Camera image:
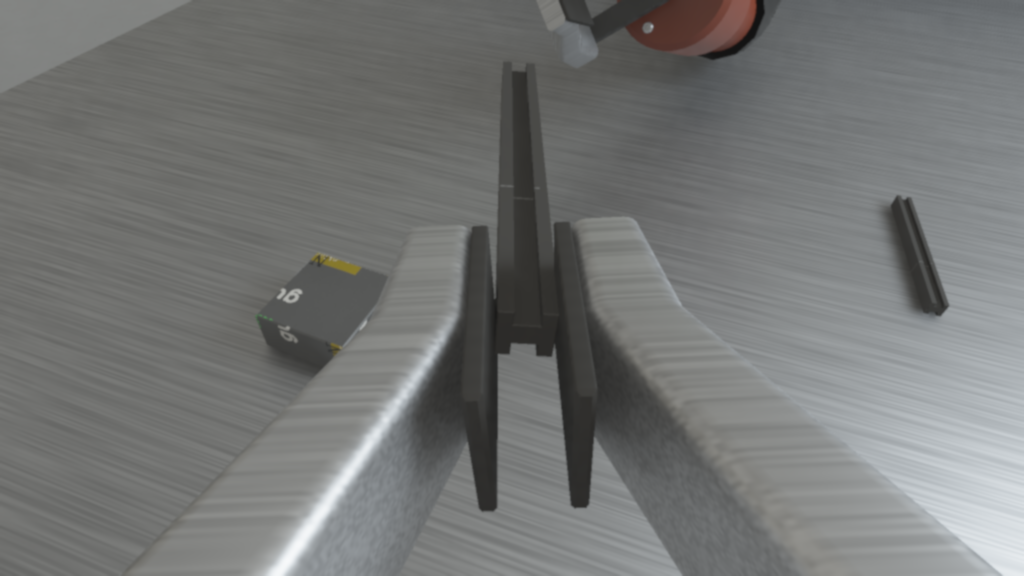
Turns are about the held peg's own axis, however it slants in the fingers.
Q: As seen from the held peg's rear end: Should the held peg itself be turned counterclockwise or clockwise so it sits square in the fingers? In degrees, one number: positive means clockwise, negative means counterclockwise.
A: -7
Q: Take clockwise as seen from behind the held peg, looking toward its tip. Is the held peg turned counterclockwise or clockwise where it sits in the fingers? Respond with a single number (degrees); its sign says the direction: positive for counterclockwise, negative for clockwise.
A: -7
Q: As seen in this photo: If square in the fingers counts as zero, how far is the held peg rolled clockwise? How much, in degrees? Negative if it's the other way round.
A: 7
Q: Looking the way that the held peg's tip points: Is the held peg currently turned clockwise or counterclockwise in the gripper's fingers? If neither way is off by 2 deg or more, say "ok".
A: clockwise
